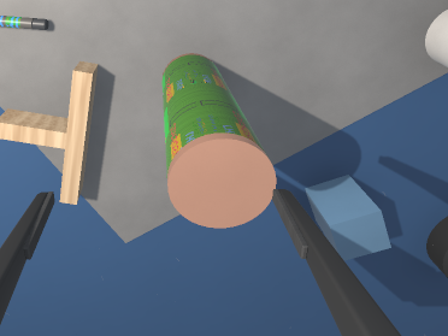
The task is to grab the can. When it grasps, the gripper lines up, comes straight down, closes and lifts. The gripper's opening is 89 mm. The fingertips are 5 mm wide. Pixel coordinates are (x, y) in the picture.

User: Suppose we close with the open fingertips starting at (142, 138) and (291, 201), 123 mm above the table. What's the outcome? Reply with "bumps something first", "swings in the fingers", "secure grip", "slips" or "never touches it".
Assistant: secure grip
